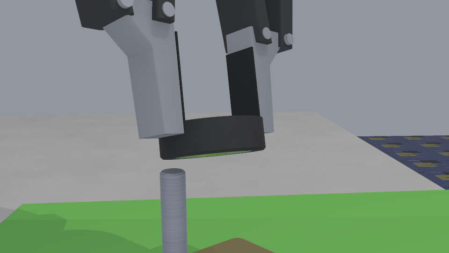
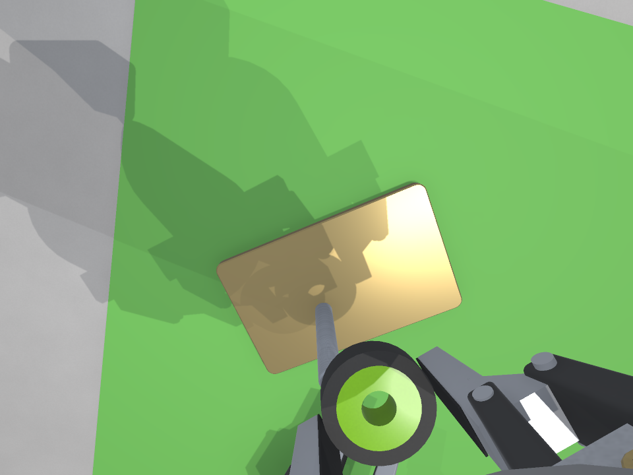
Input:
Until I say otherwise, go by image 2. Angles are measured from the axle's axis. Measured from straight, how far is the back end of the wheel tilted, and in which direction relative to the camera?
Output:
15°, toward the camera
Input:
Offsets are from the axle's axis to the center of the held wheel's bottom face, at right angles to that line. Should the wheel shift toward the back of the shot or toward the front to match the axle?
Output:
Toward the front
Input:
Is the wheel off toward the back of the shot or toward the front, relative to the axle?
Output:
Toward the back
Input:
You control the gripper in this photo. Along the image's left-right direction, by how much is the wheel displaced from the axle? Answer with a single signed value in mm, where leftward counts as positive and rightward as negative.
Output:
-14 mm
